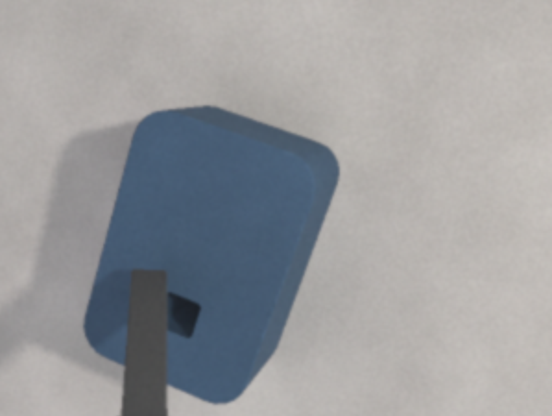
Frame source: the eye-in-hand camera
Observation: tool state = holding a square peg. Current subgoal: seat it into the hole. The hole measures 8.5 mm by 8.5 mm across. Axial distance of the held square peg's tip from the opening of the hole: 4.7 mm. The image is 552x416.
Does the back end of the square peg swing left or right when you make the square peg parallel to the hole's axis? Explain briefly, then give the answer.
Tip at [148, 285]
30 mm back along its center line: [145, 363]
If it were straight, that would be at [87, 322]
The difference has a component of 51.7 px right
At about 5.15 px/mm, that's 51.7 / 5.15 = 10.0 mm
Its back end leans asin(10.0 / 30) = 19° that way, so its tip points left
So: left
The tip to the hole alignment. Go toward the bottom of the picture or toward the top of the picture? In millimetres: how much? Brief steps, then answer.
Tip at [148, 285], hole at [178, 315]
Gap along the axis ≈ 4.7 mm
Pushed straight in, it lands at [156, 280]
Its miss has a component of 32.5 px toward the top of the picture
Scale that way ≈ 4.5 px/mm
Offset = 32.5 / 4.5 = 7.2 mm
So: down, 7.2 mm
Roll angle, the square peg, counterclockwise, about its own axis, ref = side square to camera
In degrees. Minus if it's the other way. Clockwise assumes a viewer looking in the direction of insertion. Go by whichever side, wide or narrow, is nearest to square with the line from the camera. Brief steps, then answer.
Across its tip, its midline runs from [131, 284] to [166, 286]
Square to the camera, that would run from [131, 284] to [166, 286]
So it's rolled about 0°
So: 0
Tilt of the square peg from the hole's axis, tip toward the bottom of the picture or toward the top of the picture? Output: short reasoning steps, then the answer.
Tip at [148, 285]
30 mm back along its center line: [145, 363]
If it were straight, that would be at [87, 322]
The difference has a component of 39.6 px toward the bottom of the picture
At about 5.31 px/mm, that's 39.6 / 5.31 = 7.5 mm
Its back end leans asin(7.5 / 30) = 14° that way, so its tip points toward the top of the picture
So: up
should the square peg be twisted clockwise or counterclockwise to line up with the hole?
clockwise
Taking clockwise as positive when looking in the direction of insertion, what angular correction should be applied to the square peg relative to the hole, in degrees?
12°
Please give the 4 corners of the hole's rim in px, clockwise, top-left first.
[166, 290], [202, 304], [190, 340], [155, 325]
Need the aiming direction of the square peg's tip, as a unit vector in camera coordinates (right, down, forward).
[0.00, -0.52, 0.85]
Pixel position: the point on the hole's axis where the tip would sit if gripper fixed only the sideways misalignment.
[171, 320]
